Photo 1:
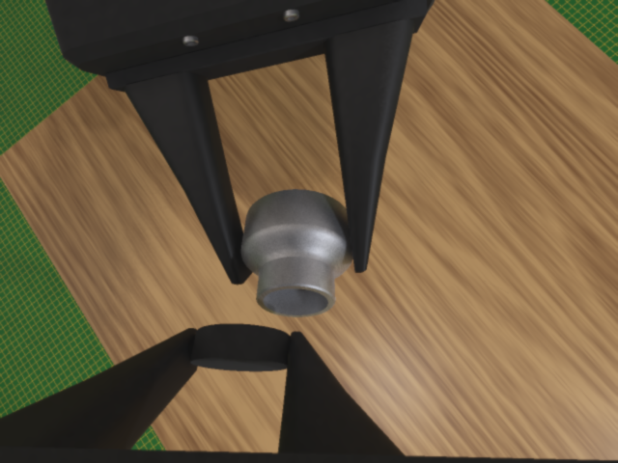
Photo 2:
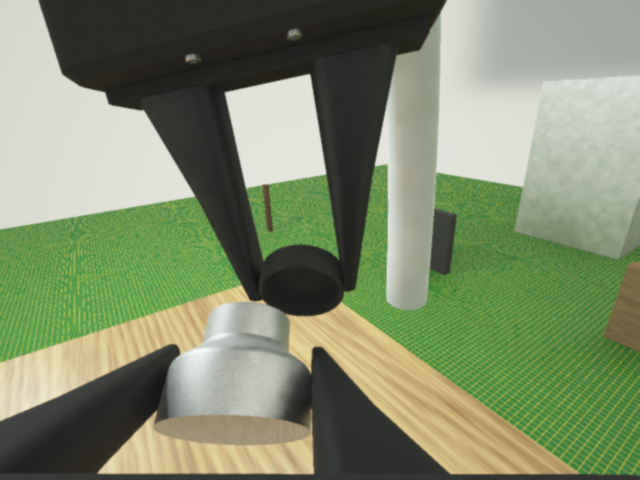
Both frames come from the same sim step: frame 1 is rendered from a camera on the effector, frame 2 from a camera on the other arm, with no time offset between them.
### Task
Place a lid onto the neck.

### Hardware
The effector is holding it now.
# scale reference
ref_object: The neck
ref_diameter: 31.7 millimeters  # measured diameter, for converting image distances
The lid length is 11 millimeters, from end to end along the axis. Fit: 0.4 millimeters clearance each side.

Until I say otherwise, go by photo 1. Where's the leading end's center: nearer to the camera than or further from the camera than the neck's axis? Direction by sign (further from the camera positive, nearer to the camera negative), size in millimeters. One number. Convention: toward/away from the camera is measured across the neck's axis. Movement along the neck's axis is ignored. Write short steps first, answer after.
Photo 1: leading end at (244, 334), neck at (295, 303)
Photo 2: leading end at (301, 293), neck at (250, 320)
Let g be the gap along the axis, d the offset away from photo 1's camera, and s the offset to the right in photo 1
s ≈ -19.0 mm
In photo 1 it looks 12.6 mm out along the axis: 0.92 g + 0.4 d + 0.03 s = 12.6
In photo 2 it looks 12.8 mm out along the axis: 0.9 g - 0.37 d - 0.21 s = 12.8
Solving: g = 12.0 mm, d = 5.4 mm
Final answer: 5.4
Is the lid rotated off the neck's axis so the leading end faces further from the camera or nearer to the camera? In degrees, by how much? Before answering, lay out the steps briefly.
Leading end at (244, 334)
10 mm back along its center line: (241, 362)
If it were straight, that would be at (240, 361)
The difference has a component of 0.7 px further from the camera
At about 0.71 px/mm, that's 0.7 / 0.71 = 1.0 mm
Its rear end leans asin(1.0 / 10) = 6° that way, so its leading end points nearer to the camera
Final answer: 6 degrees nearer
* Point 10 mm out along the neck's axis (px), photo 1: (294, 327)
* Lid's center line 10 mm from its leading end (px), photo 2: (302, 274)
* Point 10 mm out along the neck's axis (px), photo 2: (253, 298)
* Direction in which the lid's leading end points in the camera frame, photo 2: [-0.03, 0.71, -0.71]
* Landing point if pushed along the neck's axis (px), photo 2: (300, 320)
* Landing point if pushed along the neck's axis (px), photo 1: (248, 305)
